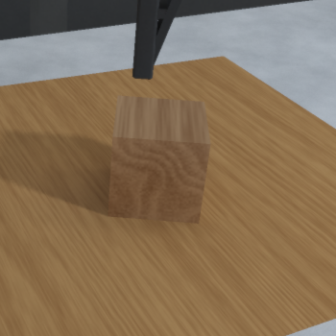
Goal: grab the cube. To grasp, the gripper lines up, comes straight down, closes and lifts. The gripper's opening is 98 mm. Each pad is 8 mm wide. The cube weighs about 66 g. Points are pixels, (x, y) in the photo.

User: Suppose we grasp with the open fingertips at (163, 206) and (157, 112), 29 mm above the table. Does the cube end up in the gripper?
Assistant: Yes.
